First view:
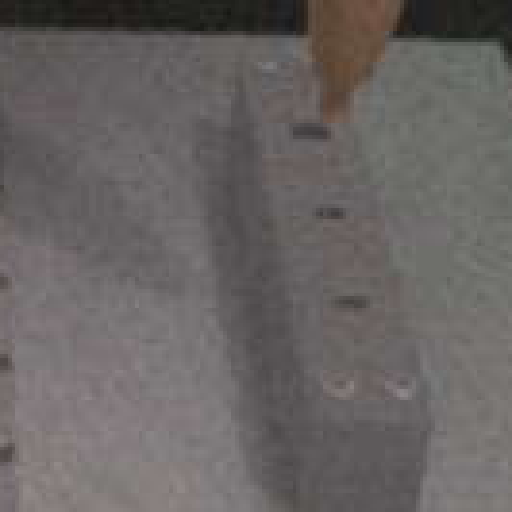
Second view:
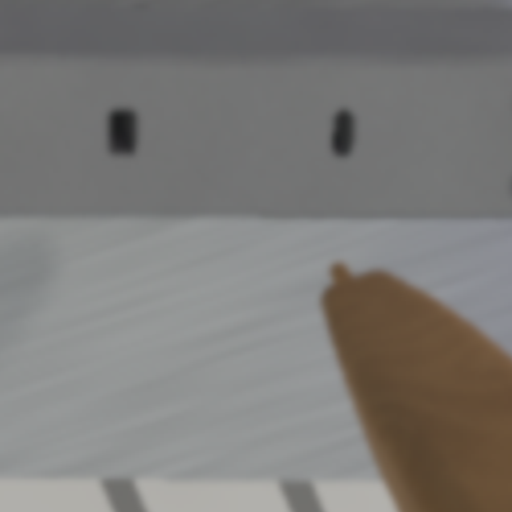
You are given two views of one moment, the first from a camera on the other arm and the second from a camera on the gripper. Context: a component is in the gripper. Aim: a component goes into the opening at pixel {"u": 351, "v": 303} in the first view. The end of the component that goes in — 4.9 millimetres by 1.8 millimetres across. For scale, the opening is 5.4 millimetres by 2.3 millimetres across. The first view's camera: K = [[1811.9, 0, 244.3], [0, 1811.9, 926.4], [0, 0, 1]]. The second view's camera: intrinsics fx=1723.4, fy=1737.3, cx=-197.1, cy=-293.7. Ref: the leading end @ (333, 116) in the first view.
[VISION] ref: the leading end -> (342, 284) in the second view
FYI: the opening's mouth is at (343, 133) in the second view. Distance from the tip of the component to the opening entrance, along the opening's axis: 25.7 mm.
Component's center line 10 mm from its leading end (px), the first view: (345, 48)
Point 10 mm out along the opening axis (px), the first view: (360, 244)
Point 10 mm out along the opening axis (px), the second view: (371, 169)
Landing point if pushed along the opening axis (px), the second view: (273, 178)
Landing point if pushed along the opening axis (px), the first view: (312, 274)
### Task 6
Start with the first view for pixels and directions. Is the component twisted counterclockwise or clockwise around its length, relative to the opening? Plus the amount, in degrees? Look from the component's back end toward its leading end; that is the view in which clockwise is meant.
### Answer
20° counterclockwise
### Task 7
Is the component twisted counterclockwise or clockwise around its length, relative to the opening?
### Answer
Counterclockwise
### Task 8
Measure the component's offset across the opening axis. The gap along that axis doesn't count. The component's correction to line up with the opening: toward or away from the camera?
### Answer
Toward
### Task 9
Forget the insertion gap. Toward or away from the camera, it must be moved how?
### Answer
Toward the camera
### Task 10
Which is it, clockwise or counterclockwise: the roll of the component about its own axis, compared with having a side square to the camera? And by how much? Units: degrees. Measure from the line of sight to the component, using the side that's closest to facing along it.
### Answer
Can't tell exactly from this view: somewhere between 6° clockwise and 42° counterclockwise. A closer look or another angle would help.
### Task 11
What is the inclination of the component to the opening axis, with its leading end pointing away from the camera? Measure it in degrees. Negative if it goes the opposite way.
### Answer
0
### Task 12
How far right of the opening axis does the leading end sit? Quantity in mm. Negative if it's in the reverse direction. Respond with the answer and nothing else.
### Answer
-6.7
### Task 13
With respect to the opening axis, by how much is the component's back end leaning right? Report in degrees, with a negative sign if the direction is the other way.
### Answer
2
